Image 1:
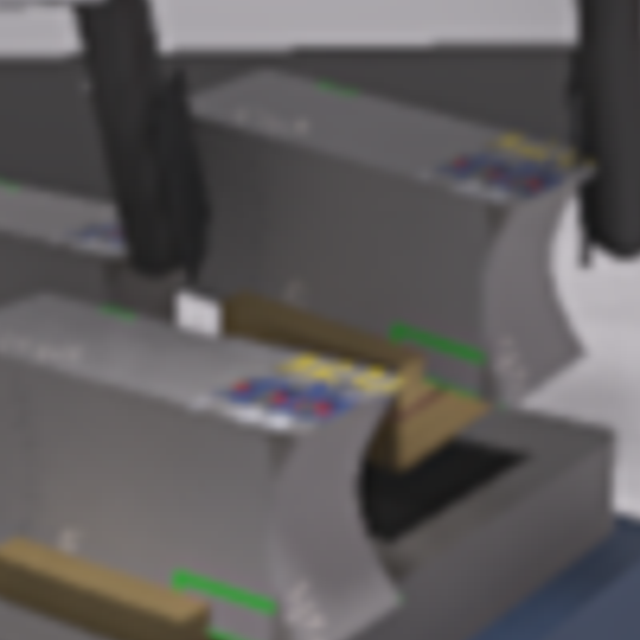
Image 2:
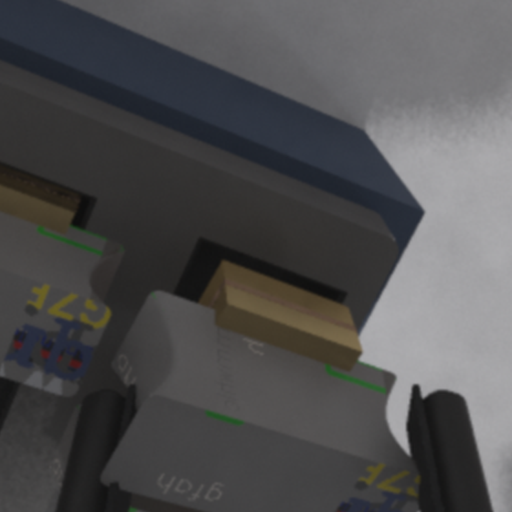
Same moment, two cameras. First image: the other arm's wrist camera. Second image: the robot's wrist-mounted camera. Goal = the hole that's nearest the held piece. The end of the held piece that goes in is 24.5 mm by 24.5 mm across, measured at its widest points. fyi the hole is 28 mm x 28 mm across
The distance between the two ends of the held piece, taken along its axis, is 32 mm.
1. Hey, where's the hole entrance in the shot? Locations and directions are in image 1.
(353, 467)
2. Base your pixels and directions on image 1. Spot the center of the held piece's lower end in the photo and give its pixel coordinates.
(374, 399)
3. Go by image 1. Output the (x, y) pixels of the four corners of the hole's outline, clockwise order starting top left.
(178, 478), (324, 407), (523, 455), (389, 538)
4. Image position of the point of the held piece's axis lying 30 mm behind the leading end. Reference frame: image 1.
(379, 149)
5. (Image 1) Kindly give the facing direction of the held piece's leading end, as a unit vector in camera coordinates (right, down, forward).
[-0.05, 0.93, 0.37]
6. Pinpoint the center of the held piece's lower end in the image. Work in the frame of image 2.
(253, 333)
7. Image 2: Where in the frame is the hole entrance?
(242, 332)
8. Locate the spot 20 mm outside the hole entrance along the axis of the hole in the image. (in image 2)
(248, 398)
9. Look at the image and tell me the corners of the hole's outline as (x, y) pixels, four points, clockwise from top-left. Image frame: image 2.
(202, 243), (341, 295), (278, 415), (143, 370)
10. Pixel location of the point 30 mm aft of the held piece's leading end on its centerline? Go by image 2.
(274, 470)
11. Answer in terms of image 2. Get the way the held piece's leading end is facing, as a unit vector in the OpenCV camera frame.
[-0.12, -0.43, 0.90]
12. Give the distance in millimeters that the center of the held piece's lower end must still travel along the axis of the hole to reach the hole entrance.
6.9 mm
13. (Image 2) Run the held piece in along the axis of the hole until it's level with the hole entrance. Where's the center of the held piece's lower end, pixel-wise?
(250, 313)
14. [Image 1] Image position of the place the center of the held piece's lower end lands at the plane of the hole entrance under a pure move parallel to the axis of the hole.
(374, 455)
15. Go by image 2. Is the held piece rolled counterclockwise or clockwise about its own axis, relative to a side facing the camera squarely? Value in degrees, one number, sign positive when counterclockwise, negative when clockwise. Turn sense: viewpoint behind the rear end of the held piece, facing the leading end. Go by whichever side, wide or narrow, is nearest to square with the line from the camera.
-34
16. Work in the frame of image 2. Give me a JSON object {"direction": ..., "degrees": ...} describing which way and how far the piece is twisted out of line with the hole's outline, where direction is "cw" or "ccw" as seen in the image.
{"direction": "cw", "degrees": 3}
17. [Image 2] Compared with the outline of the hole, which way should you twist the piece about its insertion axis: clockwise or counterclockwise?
Twist it counterclockwise.
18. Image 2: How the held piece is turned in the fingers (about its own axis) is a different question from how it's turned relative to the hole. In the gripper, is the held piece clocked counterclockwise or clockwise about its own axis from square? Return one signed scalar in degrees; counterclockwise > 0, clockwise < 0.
-28
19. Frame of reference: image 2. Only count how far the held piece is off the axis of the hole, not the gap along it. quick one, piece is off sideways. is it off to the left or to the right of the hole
to the right
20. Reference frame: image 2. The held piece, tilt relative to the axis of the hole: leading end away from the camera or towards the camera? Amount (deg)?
Towards, 8°
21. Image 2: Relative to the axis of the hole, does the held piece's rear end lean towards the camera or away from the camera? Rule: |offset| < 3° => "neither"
Away
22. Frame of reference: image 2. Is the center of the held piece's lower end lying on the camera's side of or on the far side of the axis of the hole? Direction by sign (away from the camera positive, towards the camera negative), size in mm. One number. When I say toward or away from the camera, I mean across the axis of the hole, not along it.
-3.7
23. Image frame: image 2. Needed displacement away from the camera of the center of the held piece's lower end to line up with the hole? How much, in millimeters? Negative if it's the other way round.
3.7
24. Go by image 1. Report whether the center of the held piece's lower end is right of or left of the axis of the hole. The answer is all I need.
Right
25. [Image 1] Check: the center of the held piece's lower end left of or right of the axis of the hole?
Right
